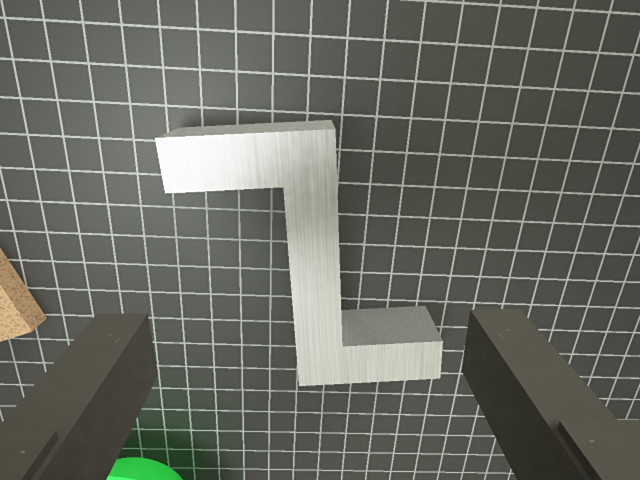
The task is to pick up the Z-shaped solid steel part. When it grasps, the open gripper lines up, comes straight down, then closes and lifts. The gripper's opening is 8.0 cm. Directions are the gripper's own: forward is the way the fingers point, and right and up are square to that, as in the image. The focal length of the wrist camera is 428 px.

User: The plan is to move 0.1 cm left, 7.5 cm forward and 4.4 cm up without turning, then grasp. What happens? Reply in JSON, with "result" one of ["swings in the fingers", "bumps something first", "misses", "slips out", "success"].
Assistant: {"result": "bumps something first"}
